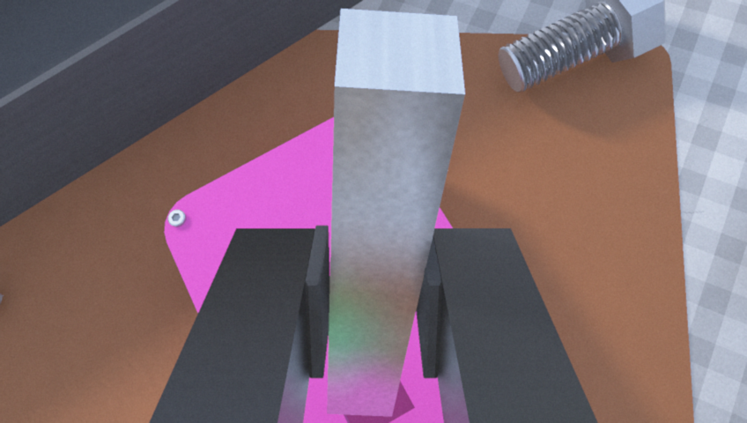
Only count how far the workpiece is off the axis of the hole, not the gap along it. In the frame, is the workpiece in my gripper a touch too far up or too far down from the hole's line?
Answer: up

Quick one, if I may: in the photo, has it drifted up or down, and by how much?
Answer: Up, 0.7 mm

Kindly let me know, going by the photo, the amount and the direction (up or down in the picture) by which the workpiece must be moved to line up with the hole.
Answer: Down, 0.7 mm

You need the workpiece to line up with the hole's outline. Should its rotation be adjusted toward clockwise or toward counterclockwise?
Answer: It should be adjusted toward counterclockwise.

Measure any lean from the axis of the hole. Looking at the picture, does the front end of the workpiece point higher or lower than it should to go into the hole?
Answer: lower

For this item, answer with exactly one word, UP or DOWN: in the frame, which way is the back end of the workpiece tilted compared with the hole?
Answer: UP

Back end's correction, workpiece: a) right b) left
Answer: b

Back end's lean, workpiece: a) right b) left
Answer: a
